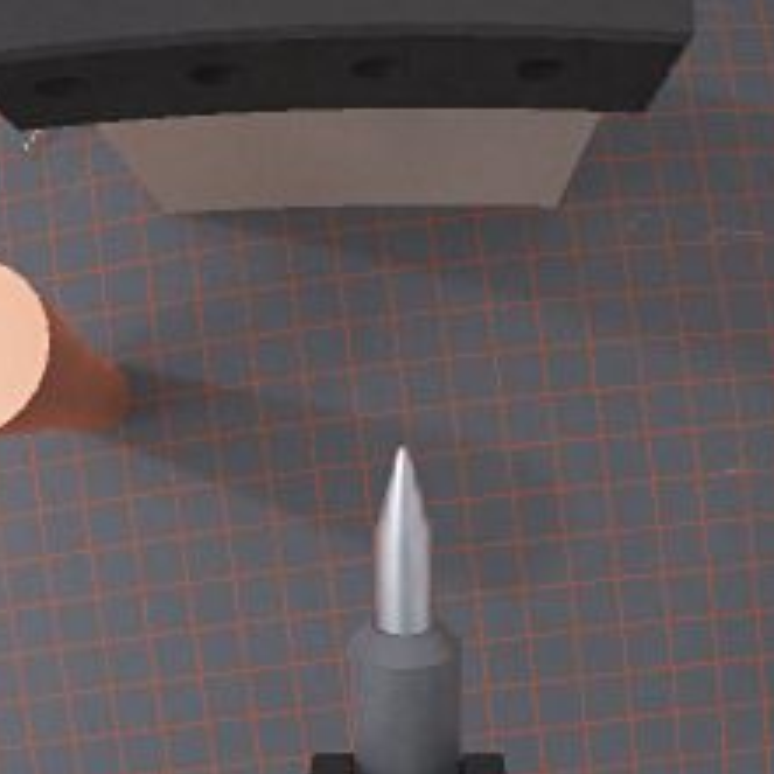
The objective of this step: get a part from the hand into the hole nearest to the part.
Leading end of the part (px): (403, 448)
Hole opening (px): (382, 68)
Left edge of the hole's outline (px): (349, 69)
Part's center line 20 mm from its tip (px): (406, 661)
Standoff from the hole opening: 34.0 mm
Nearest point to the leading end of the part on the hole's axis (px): (387, 449)
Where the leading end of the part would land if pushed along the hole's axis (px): (398, 64)
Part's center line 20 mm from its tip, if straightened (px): (405, 685)

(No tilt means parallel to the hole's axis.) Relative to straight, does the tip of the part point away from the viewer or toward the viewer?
toward

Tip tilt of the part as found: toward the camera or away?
As found, the tip is tilted 20° toward the camera.
